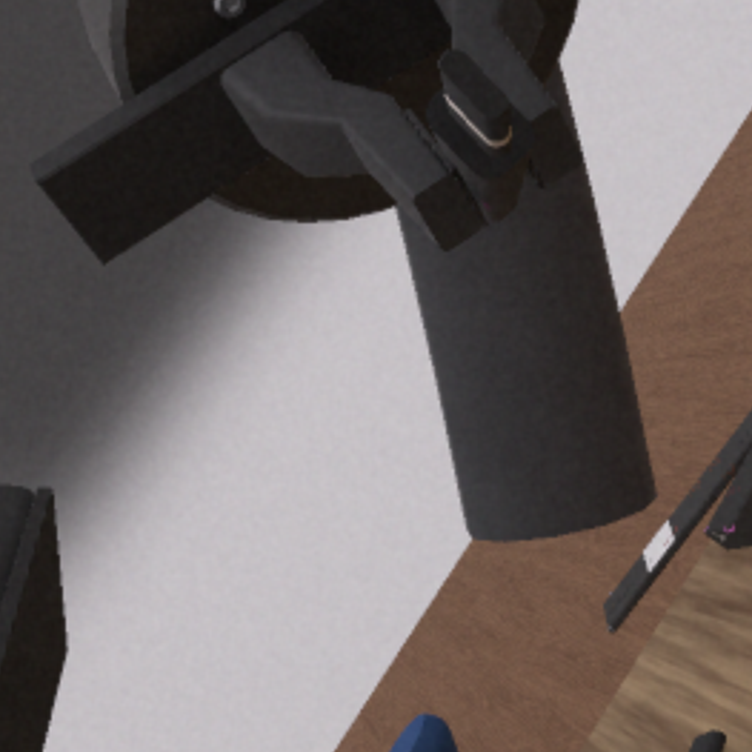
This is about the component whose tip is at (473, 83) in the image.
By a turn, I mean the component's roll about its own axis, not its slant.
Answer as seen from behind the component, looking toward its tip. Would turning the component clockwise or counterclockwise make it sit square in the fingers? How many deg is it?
Counterclockwise, 9°

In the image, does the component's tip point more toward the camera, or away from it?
Toward

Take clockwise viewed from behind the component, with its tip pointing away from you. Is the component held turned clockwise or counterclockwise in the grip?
Clockwise
